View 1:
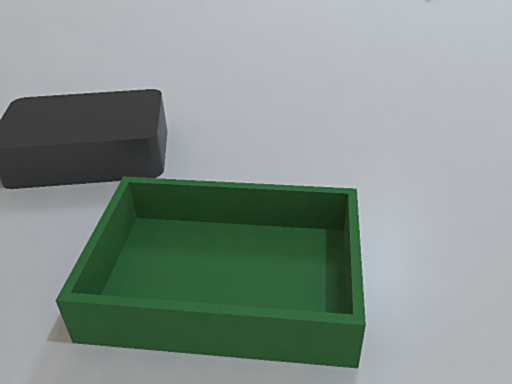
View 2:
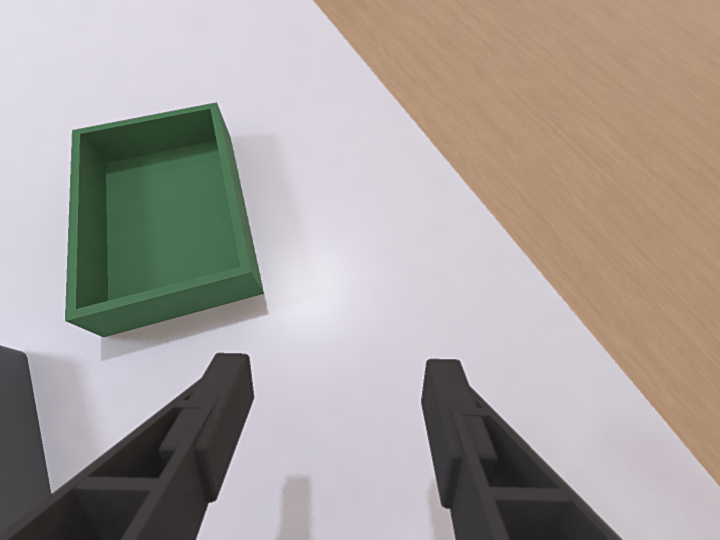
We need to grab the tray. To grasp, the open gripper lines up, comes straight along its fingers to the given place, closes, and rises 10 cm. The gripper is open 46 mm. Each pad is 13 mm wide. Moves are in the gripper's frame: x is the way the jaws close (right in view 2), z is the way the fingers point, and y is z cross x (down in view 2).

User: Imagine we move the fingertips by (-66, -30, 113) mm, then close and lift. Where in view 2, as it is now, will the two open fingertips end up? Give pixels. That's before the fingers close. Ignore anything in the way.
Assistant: (181, 179) and (269, 181)

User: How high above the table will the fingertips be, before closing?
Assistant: 16 mm

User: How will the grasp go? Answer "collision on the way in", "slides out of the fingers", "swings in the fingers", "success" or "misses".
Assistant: success

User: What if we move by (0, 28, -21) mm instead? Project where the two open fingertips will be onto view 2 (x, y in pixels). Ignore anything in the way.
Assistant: (239, 523) and (424, 528)
